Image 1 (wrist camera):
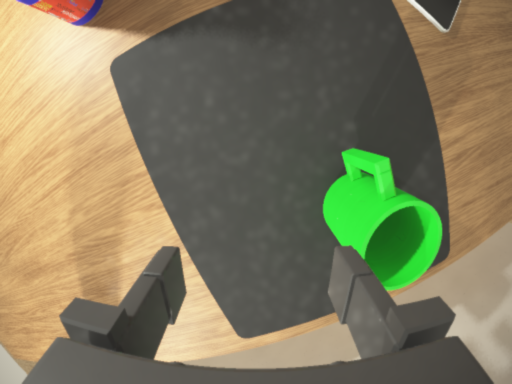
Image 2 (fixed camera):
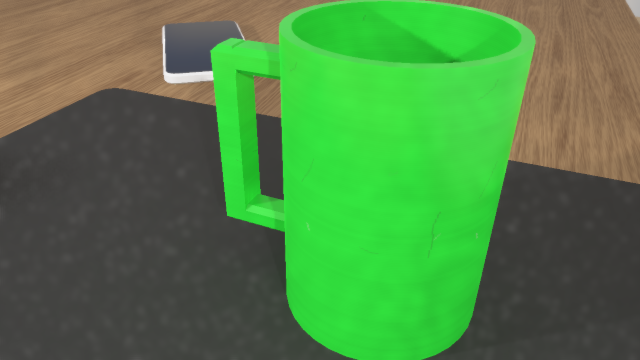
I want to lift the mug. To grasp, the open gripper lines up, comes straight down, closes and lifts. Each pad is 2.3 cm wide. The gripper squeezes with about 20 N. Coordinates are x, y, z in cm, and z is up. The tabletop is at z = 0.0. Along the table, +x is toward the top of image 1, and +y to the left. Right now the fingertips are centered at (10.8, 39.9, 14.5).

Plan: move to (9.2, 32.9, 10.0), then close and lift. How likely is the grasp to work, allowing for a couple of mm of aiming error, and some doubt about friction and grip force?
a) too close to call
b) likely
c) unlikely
a

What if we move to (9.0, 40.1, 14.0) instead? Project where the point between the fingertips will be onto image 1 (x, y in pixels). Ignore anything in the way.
(254, 297)

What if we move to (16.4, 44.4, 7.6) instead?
(189, 137)

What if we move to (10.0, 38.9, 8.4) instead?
(272, 233)

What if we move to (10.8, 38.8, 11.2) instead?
(276, 240)

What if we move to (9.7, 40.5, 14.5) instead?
(244, 292)

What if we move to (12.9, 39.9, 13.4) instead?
(257, 218)

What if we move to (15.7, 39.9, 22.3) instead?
(260, 305)

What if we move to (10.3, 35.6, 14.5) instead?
(349, 277)
